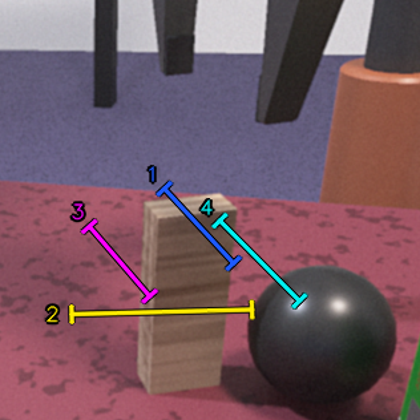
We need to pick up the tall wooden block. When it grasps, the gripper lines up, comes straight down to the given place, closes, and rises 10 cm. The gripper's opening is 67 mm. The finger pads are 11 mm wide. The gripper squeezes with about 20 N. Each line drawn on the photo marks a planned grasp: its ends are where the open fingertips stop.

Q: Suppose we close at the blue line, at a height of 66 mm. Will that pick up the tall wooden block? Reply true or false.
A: true
